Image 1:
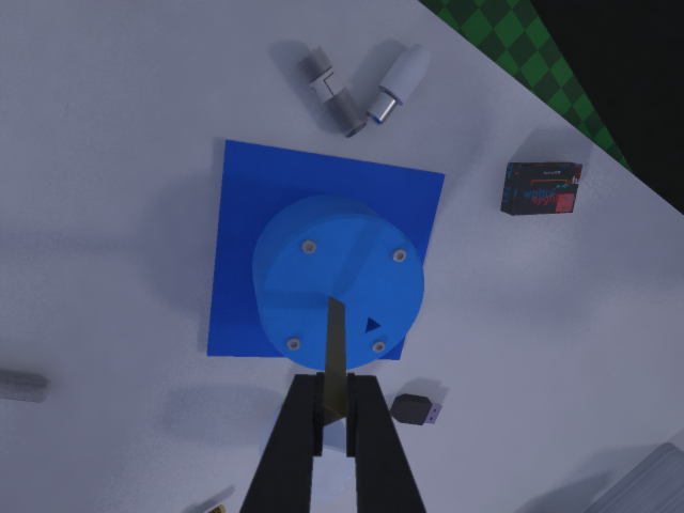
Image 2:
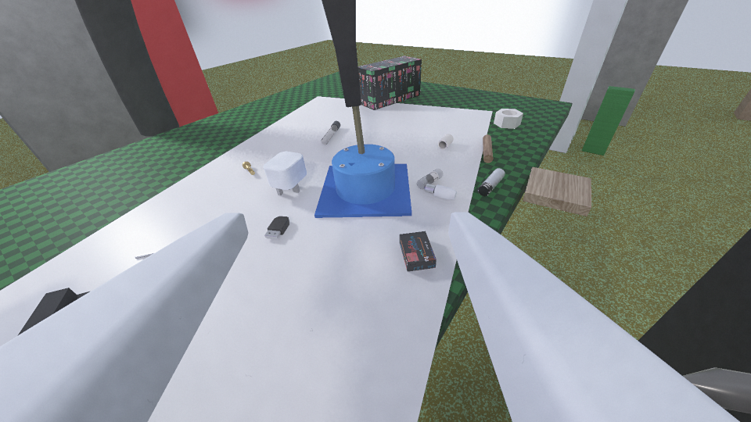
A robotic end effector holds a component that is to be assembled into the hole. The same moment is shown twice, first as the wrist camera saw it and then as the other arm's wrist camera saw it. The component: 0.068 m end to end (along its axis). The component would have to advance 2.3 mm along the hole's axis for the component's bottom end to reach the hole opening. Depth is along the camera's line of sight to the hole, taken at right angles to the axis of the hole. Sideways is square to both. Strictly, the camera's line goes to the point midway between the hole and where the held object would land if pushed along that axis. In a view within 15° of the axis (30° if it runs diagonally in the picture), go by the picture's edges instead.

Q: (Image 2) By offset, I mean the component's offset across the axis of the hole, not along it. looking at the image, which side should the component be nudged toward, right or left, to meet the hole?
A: left
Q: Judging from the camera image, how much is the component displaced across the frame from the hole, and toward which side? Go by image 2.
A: 13.5 mm toward the right
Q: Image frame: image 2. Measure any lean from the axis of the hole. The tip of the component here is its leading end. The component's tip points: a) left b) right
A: b
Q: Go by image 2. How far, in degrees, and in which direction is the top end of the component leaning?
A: 2° to the left
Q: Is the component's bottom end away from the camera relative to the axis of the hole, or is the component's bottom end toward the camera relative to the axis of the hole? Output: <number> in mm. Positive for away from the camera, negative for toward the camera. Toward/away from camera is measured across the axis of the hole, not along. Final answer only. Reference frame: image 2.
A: 18.7
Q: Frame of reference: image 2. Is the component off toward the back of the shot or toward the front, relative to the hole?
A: Toward the back
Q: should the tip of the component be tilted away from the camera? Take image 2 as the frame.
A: yes
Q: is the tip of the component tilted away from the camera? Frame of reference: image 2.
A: no
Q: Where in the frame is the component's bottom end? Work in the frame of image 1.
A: (334, 303)
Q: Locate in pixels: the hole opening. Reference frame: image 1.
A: (371, 325)
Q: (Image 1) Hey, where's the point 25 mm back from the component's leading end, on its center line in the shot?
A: (333, 334)
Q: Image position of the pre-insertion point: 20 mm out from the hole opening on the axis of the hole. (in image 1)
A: (387, 348)
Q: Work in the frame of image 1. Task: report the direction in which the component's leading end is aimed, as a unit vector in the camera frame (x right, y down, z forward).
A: [0.01, -0.38, 0.93]
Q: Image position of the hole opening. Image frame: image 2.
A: (351, 164)
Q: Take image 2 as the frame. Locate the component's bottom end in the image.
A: (362, 153)
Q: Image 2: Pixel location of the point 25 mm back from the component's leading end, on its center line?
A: (359, 132)
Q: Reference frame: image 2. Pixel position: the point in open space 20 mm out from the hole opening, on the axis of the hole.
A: (349, 148)
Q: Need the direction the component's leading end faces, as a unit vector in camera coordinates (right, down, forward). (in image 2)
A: [0.11, 0.90, 0.41]
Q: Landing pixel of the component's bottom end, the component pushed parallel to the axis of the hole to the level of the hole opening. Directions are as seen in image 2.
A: (362, 155)
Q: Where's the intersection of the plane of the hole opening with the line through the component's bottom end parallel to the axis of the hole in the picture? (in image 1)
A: (332, 301)
